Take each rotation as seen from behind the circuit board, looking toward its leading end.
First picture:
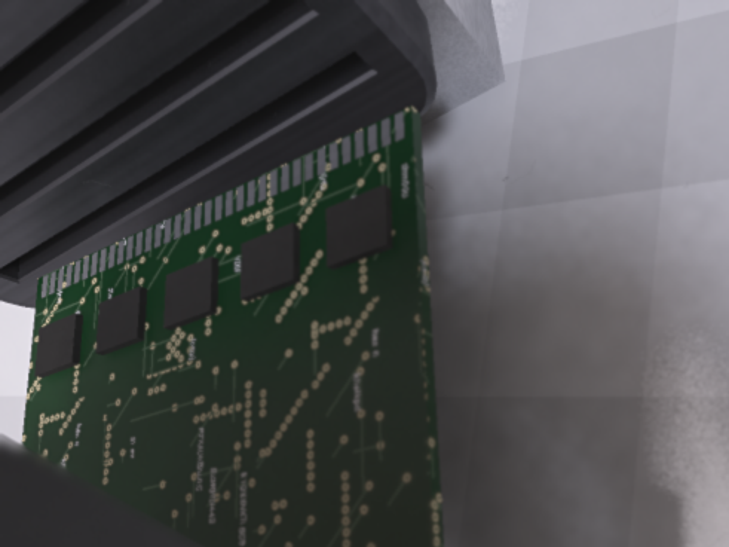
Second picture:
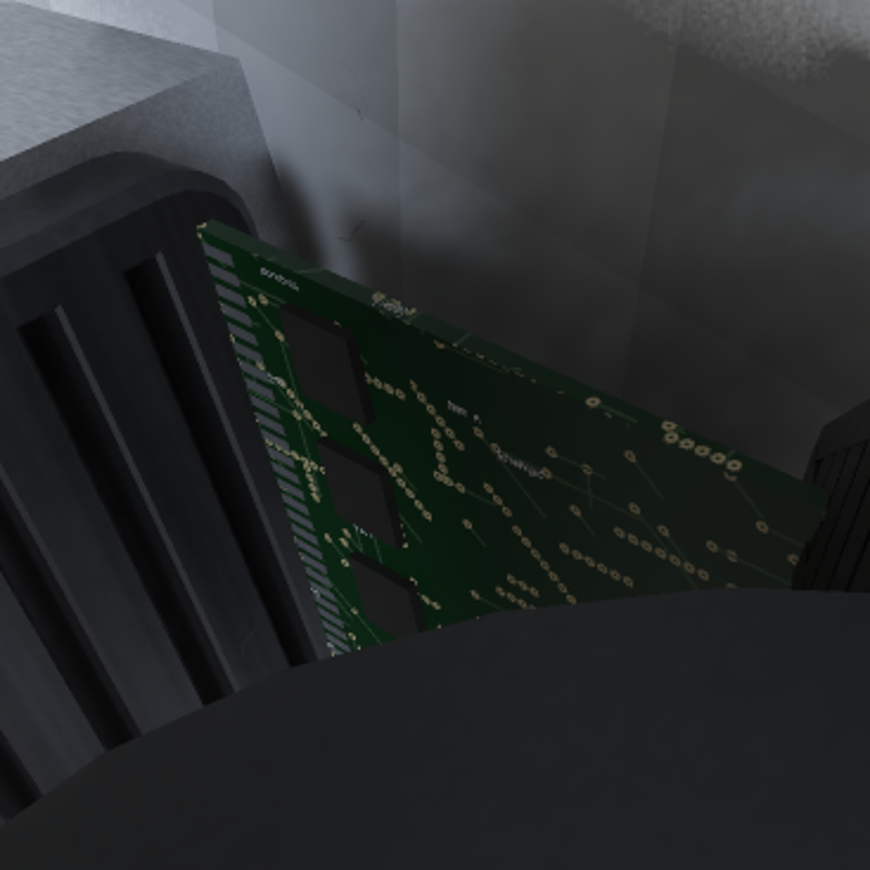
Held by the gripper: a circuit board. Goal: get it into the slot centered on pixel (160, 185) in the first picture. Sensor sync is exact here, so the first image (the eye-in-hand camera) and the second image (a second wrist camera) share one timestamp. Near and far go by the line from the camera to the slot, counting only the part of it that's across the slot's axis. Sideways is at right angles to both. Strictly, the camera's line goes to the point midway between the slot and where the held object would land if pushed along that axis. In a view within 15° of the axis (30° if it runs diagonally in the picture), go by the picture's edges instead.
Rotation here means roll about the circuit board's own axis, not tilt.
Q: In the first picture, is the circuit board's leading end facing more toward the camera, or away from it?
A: Away
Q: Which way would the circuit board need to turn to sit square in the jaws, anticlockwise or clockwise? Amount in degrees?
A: Clockwise, 23°
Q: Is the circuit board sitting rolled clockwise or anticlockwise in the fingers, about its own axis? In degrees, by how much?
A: Anticlockwise, 23°
